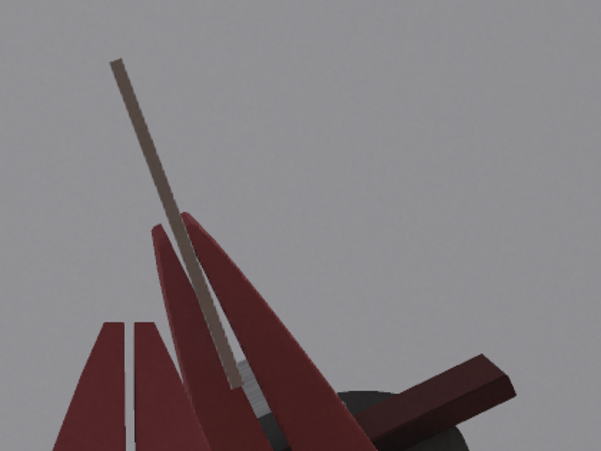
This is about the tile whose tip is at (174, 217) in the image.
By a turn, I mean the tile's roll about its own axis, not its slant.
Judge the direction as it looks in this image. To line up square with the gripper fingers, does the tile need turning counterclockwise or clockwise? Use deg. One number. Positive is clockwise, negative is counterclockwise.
-6
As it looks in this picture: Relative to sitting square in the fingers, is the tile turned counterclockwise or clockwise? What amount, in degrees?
Clockwise, 6°
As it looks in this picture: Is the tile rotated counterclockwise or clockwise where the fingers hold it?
Clockwise
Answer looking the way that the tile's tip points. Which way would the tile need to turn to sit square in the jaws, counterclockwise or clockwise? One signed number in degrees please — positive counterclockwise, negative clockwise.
-6
